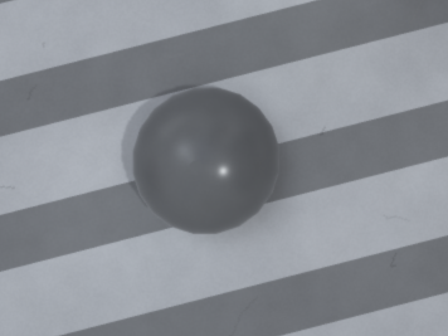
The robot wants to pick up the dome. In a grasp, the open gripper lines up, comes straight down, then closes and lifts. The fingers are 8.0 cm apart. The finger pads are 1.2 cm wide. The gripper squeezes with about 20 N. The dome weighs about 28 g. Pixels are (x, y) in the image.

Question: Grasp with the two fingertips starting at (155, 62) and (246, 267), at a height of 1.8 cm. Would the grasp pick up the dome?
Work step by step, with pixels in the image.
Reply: Way in: clear.
The fingers overlap it by 1.0 cm from their tips.
They meet a corner or a slope.
That's too steep for friction to hold.
Answer: No.
